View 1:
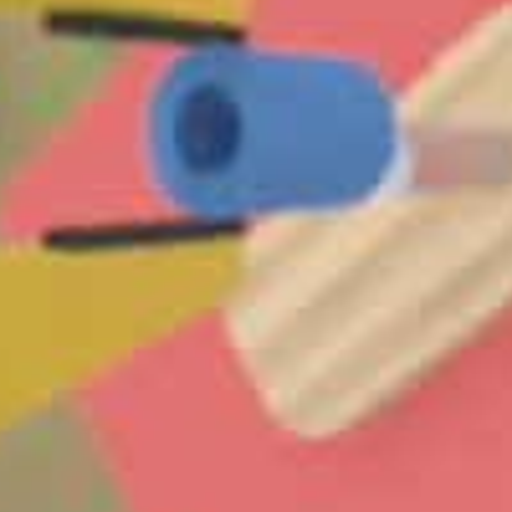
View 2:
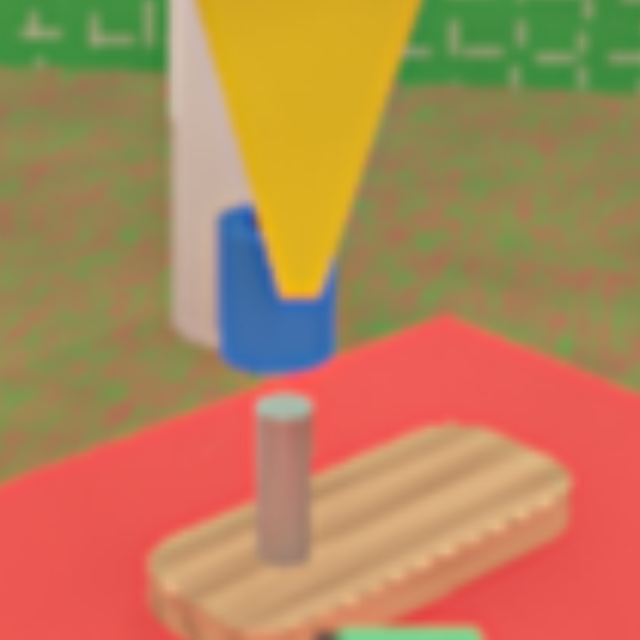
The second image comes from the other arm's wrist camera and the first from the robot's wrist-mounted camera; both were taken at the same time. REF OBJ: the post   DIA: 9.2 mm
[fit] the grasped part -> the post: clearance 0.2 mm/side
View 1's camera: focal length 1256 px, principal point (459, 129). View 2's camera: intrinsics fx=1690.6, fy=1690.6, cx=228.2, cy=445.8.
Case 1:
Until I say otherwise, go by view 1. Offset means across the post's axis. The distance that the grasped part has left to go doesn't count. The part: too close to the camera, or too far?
Too close
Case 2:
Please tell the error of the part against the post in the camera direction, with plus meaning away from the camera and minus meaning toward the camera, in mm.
-1.6 mm
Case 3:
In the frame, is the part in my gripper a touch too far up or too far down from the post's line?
up
